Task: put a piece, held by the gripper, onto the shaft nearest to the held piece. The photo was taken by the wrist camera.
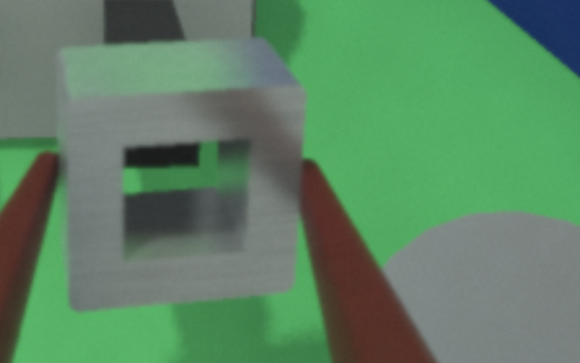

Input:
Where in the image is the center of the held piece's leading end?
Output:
(162, 140)
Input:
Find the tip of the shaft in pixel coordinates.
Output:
(158, 133)
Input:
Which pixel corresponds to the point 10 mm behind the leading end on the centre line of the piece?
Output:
(177, 176)
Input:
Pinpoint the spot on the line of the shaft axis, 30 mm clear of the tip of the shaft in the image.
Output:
(182, 258)
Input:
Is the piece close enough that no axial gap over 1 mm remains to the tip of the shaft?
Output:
no
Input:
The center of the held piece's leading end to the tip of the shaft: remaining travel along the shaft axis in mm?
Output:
4.5 mm
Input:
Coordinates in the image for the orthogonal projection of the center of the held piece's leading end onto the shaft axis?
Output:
(161, 148)
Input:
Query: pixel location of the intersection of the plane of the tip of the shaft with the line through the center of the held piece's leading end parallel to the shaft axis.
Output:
(159, 125)
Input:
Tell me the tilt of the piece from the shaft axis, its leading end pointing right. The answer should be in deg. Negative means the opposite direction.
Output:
-5
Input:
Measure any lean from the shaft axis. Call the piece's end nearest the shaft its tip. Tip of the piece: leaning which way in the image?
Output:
Left
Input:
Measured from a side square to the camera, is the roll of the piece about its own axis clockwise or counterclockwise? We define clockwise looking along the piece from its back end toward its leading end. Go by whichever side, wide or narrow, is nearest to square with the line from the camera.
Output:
clockwise
